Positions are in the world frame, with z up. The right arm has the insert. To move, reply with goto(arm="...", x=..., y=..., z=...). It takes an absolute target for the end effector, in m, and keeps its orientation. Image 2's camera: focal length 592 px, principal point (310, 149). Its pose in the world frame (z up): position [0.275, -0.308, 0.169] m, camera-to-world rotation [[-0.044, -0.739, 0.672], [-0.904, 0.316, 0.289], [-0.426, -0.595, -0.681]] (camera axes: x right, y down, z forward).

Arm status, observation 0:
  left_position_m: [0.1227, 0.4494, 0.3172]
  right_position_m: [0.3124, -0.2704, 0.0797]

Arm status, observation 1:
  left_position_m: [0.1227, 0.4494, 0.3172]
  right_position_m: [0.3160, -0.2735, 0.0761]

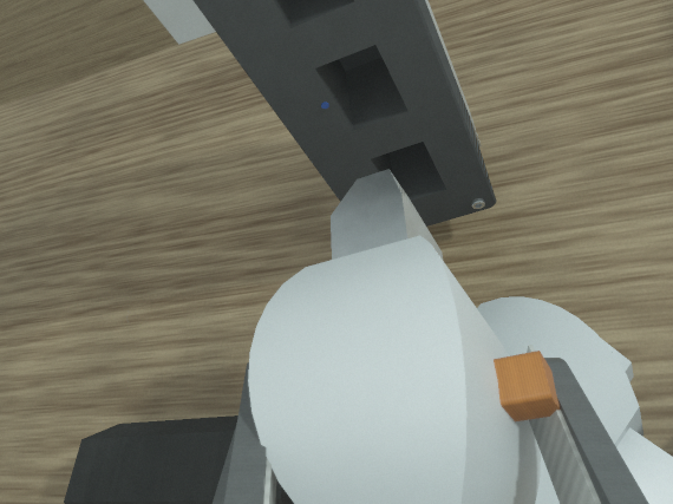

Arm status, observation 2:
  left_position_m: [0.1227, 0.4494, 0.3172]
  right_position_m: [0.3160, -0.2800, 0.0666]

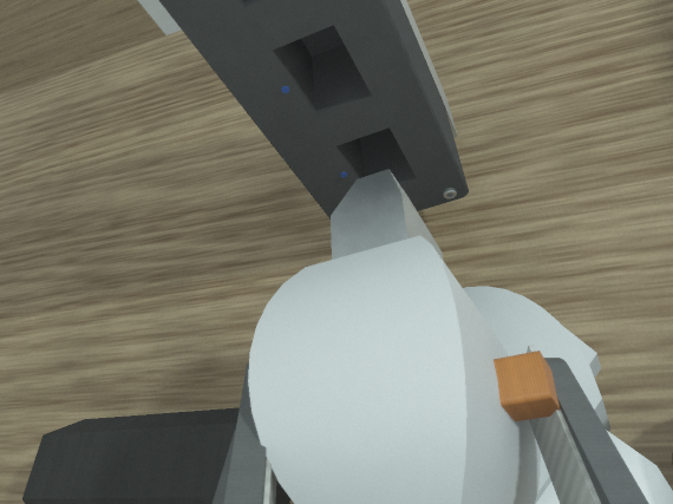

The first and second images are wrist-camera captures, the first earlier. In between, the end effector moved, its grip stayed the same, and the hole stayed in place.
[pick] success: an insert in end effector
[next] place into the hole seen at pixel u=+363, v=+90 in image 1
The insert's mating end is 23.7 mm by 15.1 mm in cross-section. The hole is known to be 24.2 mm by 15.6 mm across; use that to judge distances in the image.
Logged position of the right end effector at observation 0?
[0.3124, -0.2704, 0.0797]
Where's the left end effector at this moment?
[0.1227, 0.4494, 0.3172]
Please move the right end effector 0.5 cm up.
goto(arm="right", x=0.3160, y=-0.2800, z=0.0716)
